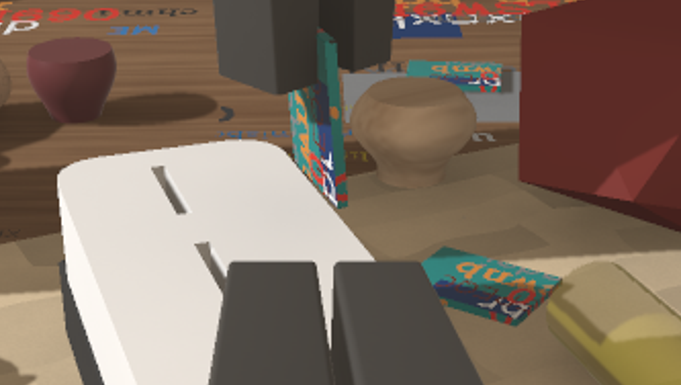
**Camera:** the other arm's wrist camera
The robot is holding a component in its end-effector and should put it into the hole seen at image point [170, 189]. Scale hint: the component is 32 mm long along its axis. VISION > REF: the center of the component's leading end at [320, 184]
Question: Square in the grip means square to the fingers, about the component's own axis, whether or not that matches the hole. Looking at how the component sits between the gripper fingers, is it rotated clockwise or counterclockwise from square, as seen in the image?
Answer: Clockwise
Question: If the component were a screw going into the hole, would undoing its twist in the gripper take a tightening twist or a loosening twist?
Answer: It would take a loosening twist of 22.8 degrees.
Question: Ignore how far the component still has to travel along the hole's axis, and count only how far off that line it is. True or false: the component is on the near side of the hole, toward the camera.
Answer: True
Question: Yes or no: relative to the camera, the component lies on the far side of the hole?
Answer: No
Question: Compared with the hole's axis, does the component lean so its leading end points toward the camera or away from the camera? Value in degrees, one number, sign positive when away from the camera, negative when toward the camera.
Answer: 1.6
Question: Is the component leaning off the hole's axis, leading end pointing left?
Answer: no
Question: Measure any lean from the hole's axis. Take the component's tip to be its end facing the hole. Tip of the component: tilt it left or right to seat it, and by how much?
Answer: Left by 4.7°
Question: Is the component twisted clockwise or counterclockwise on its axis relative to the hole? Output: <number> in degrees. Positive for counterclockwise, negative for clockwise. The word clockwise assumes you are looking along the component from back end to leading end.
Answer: 1.6
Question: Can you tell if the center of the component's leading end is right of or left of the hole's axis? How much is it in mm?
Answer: right, 29.5 mm
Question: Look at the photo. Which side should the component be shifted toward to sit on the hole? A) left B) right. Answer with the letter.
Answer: A
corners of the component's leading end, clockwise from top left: [294, 162], [304, 160], [348, 207], [337, 209]
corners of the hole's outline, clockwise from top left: [150, 167], [164, 165], [192, 212], [177, 214]
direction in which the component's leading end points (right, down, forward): [0.11, 0.85, 0.52]
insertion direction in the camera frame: [0.03, 0.87, 0.50]
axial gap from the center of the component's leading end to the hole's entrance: 4.3 mm
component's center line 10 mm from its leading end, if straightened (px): [320, 134]
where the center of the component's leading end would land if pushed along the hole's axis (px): [320, 204]
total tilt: 5.0°
